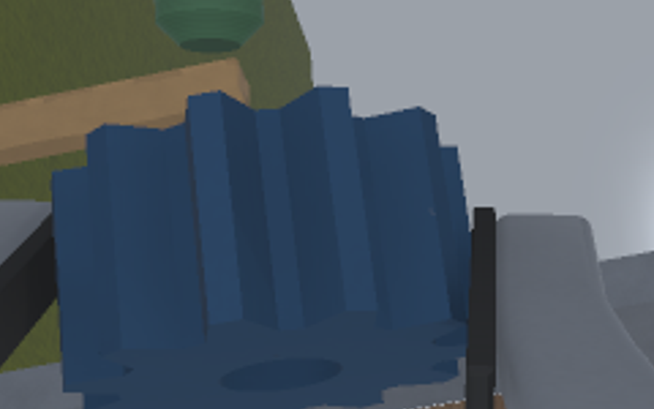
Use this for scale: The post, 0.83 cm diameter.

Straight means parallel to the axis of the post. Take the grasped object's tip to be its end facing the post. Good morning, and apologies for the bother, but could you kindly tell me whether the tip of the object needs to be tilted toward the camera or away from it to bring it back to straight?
Toward
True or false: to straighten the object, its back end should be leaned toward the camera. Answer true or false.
false
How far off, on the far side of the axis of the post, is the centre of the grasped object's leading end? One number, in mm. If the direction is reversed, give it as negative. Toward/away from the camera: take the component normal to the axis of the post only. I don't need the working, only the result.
2.2
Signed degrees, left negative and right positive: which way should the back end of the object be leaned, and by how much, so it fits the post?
-4°
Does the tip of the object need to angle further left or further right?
Further right
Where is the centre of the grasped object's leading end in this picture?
(259, 175)
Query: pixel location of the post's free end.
(210, 45)
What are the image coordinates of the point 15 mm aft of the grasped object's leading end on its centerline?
(279, 358)
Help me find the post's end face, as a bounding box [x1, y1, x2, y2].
[179, 38, 241, 52]
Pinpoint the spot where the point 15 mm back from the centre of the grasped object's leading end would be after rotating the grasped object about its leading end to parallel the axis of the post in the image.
(264, 366)
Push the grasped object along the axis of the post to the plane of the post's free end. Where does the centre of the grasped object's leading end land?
(256, 52)
